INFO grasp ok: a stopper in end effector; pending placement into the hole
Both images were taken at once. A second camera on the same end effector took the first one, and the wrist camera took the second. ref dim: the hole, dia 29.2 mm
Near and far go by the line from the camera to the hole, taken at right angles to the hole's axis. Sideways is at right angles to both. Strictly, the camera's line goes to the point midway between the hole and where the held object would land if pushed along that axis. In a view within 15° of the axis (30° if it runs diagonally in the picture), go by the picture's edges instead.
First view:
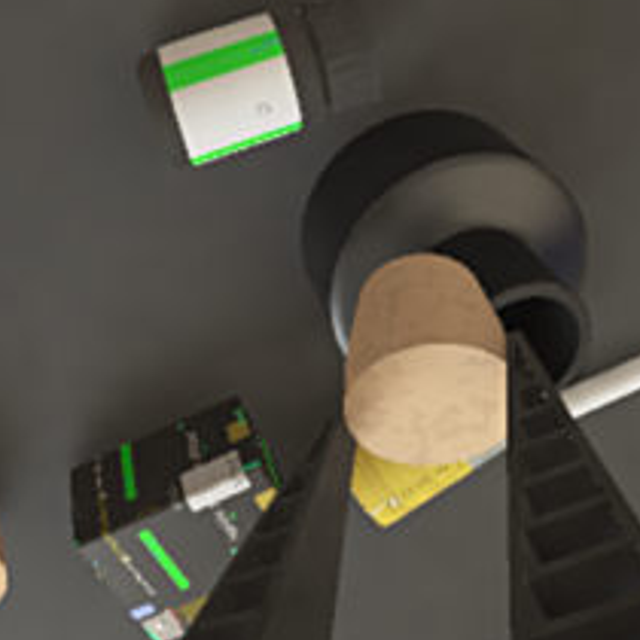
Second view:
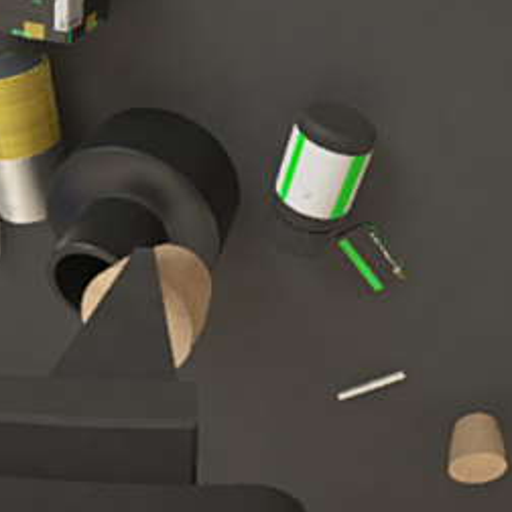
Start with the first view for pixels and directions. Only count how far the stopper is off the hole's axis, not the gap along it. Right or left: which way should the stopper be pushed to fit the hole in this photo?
It should be pushed to the right.
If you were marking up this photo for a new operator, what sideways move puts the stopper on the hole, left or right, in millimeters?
Right, 10.4 mm
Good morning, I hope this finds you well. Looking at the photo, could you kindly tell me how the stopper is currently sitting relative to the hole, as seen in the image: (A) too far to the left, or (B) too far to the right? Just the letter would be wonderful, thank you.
A
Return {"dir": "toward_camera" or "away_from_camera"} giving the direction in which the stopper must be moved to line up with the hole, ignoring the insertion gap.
{"dir": "away_from_camera"}
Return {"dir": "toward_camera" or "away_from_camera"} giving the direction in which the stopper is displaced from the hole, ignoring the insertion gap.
{"dir": "toward_camera"}
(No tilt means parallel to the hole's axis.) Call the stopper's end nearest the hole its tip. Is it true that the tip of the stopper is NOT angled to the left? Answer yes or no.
yes
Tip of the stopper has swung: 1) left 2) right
2
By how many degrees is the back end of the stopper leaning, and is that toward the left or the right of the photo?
18°, toward the left.
